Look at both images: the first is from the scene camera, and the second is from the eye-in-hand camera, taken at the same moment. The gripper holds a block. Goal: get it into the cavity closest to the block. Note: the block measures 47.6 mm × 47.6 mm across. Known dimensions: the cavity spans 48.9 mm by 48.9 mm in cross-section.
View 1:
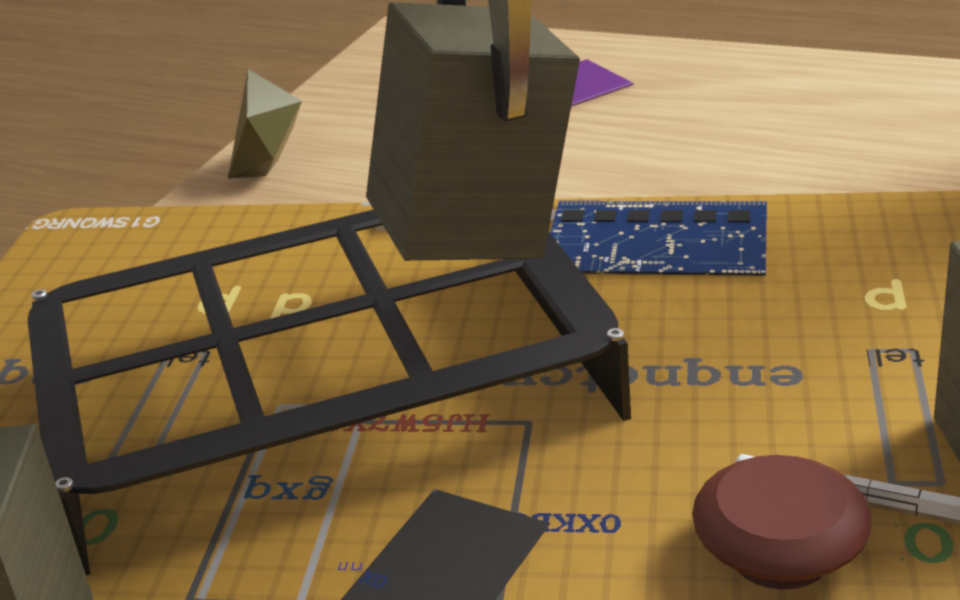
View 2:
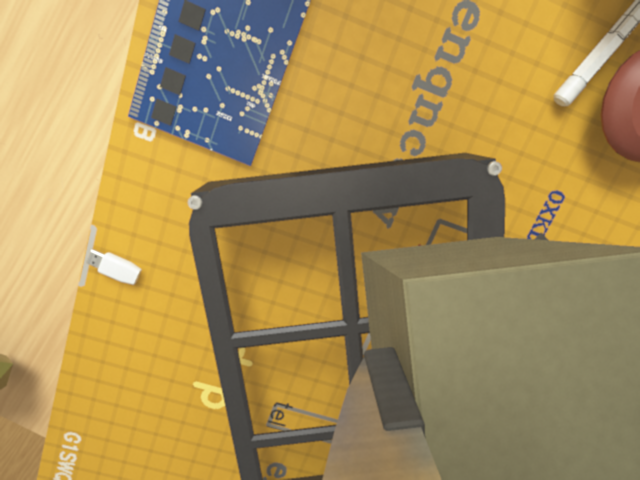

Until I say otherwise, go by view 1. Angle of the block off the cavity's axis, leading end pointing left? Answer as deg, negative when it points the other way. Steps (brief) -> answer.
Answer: Leading end at [452, 228]
50 mm back along its center line: [473, 86]
If it were straight, that would be at [435, 90]
The difference has a component of 38.4 px right
At about 3.16 px/mm, that's 38.4 / 3.16 = 12.2 mm
Its rear end leans asin(12.2 / 50) = 14° that way, so its leading end points left
Answer: 14
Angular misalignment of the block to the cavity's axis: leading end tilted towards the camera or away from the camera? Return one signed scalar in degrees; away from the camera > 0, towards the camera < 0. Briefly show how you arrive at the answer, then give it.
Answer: If it were straight, the block would be seen about 61° from end-on
It's seen about 66° from end-on
Its rear end leans 66 - 61 = 5° away from the camera, so its leading end points towards the camera
Answer: -5
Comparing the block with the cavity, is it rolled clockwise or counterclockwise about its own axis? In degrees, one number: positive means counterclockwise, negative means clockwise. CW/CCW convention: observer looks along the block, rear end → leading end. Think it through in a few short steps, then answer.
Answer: Across its leading end, its midline runs from [385, 228] to [516, 227]
Matched to the cavity, that would run from [385, 228] to [516, 227]
So it's rolled about 0°
Answer: 0
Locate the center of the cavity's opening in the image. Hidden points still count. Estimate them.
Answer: [479, 313]
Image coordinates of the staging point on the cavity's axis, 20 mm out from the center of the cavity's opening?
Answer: [473, 263]
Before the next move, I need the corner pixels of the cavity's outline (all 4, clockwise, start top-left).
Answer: [393, 296], [521, 263], [570, 330], [432, 368]
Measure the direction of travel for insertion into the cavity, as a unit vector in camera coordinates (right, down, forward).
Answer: [0.10, 0.84, 0.53]
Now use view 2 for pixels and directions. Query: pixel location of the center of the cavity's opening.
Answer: [412, 262]
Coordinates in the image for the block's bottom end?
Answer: [435, 312]
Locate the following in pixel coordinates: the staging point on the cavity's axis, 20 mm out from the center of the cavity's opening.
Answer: [426, 280]
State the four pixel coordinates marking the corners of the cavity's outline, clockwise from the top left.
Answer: [351, 213], [469, 200], [469, 307], [360, 320]
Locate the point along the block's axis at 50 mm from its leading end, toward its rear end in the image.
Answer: [502, 361]
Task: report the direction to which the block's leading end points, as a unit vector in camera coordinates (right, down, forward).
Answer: [-0.01, -0.04, 1.00]
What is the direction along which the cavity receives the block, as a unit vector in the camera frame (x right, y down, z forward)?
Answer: [-0.04, -0.29, 0.96]
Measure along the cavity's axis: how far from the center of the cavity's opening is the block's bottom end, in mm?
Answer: 34.7 mm
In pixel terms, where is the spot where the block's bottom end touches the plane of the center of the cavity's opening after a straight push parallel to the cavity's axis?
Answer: [410, 275]
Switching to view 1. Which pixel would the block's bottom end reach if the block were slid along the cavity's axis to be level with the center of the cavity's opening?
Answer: [462, 315]
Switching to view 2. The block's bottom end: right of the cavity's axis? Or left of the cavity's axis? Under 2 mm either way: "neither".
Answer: neither
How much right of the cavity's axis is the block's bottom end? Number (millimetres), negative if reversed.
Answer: -0.7
